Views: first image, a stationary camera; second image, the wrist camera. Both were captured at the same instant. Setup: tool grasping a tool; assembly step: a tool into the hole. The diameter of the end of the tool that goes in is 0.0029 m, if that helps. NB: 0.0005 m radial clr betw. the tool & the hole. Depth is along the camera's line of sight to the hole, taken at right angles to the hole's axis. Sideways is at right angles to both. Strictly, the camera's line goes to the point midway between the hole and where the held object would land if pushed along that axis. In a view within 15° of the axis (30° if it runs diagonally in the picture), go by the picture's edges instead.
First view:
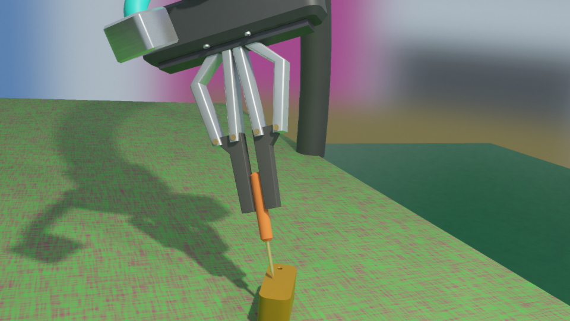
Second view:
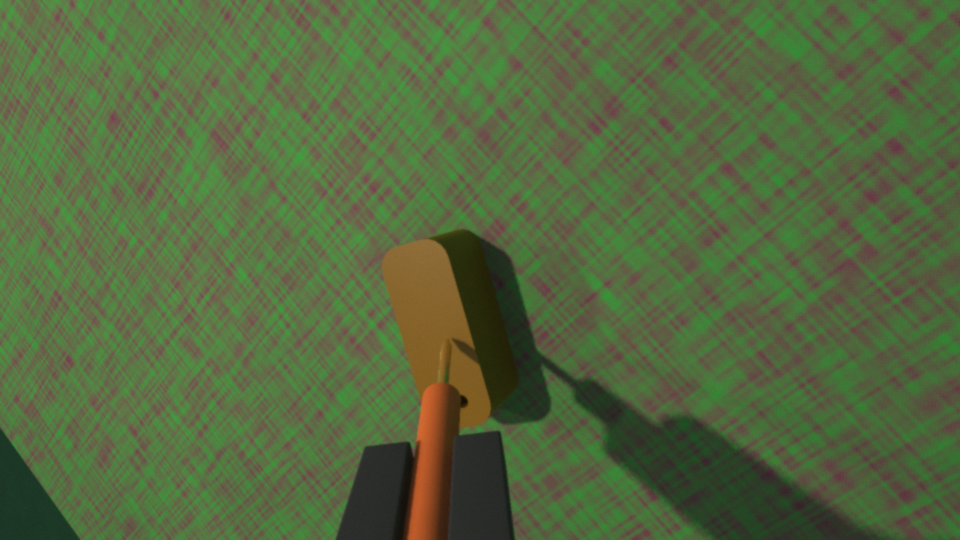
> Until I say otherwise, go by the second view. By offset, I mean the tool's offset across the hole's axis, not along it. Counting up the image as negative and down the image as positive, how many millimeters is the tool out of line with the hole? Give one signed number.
-16.6 mm
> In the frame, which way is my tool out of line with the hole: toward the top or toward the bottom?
top
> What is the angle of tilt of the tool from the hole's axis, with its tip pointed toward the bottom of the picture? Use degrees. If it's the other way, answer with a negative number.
-25
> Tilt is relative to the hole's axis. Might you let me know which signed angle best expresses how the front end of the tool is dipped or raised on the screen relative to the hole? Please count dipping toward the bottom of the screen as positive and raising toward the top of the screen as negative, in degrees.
-25°
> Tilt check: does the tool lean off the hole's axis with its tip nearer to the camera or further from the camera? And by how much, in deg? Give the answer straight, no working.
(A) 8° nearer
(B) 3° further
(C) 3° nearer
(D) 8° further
D
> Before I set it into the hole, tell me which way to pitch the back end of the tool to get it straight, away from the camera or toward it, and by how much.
Away from the camera by 8°
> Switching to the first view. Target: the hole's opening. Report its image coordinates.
(279, 268)
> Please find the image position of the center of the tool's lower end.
(273, 277)
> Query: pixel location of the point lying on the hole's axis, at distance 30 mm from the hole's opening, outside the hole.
(282, 231)
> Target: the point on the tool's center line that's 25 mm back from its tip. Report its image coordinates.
(267, 242)
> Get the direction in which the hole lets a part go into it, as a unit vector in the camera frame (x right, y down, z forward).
[-0.08, 0.97, 0.25]
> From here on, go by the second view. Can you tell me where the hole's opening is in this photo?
(461, 402)
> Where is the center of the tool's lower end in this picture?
(447, 338)
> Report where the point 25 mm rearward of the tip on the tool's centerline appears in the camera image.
(442, 390)
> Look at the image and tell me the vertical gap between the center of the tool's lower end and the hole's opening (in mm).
1.6
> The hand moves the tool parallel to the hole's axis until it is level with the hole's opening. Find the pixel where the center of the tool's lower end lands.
(449, 336)
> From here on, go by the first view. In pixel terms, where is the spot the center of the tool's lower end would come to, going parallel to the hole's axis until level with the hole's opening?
(273, 279)
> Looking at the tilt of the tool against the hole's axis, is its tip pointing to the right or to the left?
right
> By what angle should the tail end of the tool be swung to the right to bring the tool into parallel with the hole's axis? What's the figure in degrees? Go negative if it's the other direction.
15
